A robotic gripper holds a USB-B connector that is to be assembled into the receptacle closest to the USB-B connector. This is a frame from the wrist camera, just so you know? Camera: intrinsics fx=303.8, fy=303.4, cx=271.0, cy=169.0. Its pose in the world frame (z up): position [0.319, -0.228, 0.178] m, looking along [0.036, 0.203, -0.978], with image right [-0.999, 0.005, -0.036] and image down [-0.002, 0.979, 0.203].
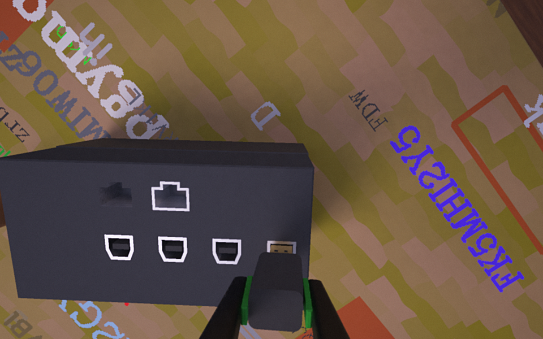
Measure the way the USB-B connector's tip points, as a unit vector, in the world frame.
[-0.04, 0.09, -0.99]

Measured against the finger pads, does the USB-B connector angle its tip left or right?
Right

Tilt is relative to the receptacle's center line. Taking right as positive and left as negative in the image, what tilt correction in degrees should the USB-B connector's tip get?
-2°

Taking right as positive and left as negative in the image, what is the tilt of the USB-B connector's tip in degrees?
2°

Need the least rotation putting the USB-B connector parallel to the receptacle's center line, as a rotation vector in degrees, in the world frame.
[-5, -2, 0]

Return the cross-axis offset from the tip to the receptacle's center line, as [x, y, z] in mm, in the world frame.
[0.0, -0.1, 0.0]

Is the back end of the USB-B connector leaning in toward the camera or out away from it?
toward

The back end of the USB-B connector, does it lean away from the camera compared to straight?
No

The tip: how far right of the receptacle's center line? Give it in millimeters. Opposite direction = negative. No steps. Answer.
0.0

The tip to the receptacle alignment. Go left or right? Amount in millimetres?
0.0 mm

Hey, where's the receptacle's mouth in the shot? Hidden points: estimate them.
[281, 253]

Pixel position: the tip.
[281, 254]

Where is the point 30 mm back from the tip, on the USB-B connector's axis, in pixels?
[276, 296]

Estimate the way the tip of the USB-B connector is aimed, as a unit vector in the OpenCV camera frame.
[0.08, -0.11, 0.99]

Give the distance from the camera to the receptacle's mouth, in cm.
12.0 cm

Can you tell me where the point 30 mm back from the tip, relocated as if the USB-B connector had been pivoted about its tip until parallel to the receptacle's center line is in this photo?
[280, 305]
